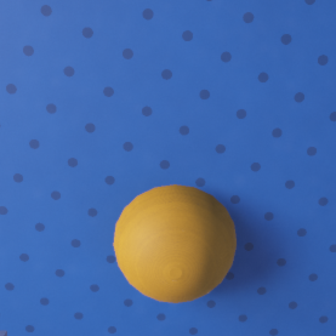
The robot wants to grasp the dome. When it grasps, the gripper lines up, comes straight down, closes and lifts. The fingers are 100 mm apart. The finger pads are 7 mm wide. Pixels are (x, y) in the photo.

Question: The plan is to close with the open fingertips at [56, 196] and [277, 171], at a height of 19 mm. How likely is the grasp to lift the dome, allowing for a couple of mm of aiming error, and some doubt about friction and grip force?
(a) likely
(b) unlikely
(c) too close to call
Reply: b
